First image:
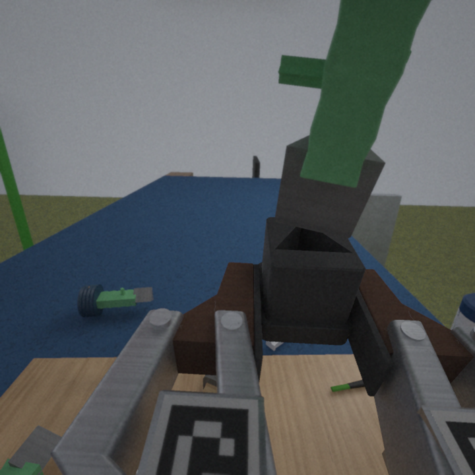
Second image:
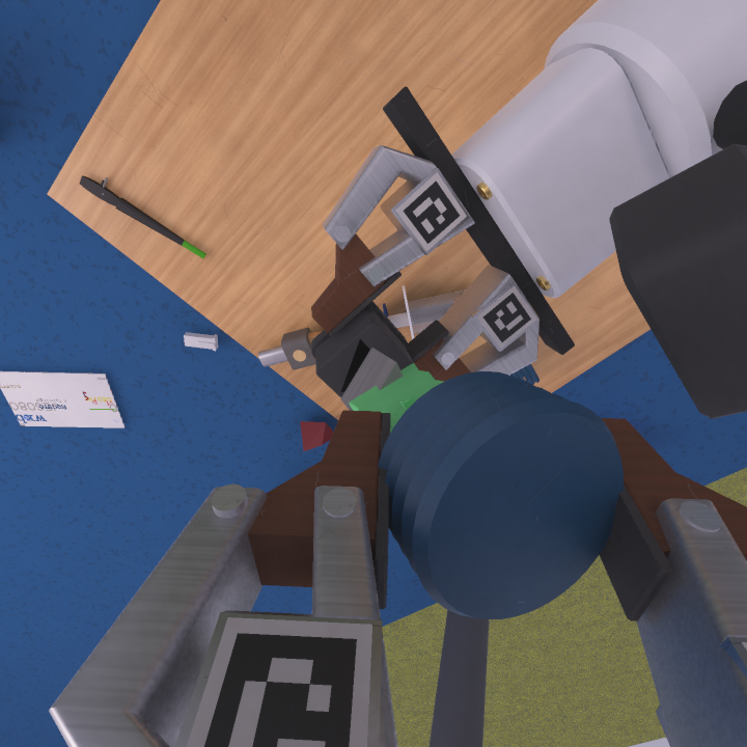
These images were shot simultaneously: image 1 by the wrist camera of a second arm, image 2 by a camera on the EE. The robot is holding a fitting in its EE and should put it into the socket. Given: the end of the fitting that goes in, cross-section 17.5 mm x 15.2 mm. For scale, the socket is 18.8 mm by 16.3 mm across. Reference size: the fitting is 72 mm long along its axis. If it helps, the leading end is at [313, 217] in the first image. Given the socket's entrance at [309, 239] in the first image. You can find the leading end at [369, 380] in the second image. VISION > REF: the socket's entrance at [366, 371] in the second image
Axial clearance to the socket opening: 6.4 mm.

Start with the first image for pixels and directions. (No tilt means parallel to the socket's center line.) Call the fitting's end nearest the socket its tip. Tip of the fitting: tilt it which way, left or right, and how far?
4° to the right
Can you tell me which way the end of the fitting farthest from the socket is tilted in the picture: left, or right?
Right
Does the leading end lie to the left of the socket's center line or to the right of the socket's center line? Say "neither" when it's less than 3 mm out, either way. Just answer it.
neither
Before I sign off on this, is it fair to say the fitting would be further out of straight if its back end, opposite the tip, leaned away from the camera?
No
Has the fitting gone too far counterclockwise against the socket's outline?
No
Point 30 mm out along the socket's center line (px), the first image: [335, 111]
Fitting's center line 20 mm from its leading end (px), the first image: [336, 139]
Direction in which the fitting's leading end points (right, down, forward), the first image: [-0.02, 0.69, 0.72]
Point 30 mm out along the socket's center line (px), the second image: [380, 423]
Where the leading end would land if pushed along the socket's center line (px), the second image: [367, 371]
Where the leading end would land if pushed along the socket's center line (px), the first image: [308, 239]
